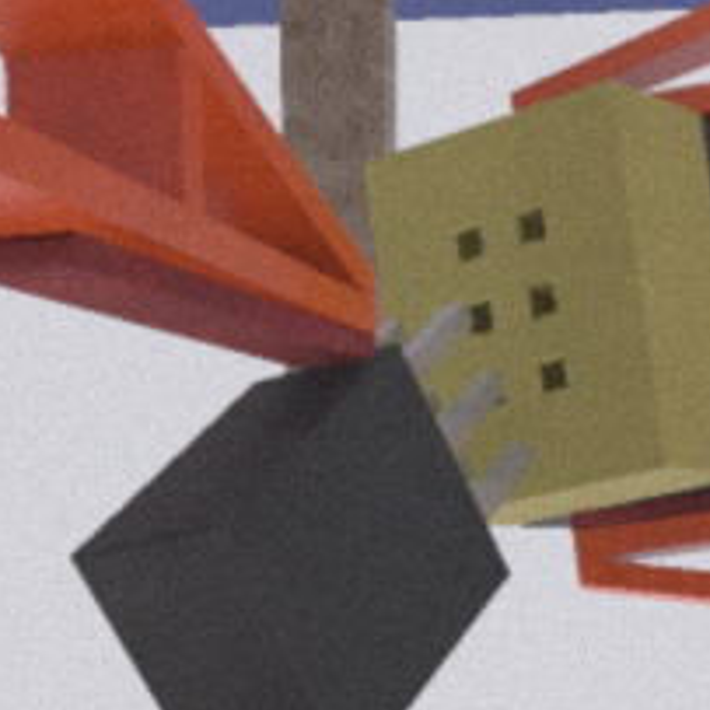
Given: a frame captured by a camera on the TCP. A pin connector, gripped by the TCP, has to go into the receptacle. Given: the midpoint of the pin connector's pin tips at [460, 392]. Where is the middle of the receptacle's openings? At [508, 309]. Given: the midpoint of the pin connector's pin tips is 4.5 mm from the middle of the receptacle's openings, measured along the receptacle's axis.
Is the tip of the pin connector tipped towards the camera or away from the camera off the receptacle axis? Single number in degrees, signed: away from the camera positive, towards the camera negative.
12
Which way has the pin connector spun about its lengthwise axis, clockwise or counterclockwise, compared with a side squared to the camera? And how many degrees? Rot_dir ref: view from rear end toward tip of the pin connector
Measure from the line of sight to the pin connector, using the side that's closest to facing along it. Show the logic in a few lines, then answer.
Across its tip, its midline runs from [422, 313] to [497, 468]
Square to the camera, that would run from [393, 331] to [526, 452]
So it's rolled about 28° clockwise
So: clockwise, 28°
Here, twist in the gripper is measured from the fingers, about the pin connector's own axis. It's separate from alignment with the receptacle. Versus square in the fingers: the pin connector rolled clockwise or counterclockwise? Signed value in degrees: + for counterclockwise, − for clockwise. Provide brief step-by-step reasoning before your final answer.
Across its tip, its midline runs from [422, 313] to [497, 468]
Square in the fingers, that would run from [434, 310] to [485, 470]
So it's rolled about 9° counterclockwise
So: 9
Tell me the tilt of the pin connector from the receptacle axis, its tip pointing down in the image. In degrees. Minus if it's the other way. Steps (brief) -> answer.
Tip at [460, 392]
30 mm back along its center line: [236, 642]
If it were straight, that would be at [140, 351]
The difference has a component of 274.5 px down in the image
At about 18.31 px/mm, that's 274.5 / 18.31 = 15.0 mm
Its rear end leans asin(15.0 / 30) = 30° that way, so its tip points up in the image
So: -30
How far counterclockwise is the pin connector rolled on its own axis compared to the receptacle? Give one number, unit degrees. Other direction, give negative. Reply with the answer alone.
0
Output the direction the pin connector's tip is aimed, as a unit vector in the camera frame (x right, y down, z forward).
[0.37, -0.57, 0.74]
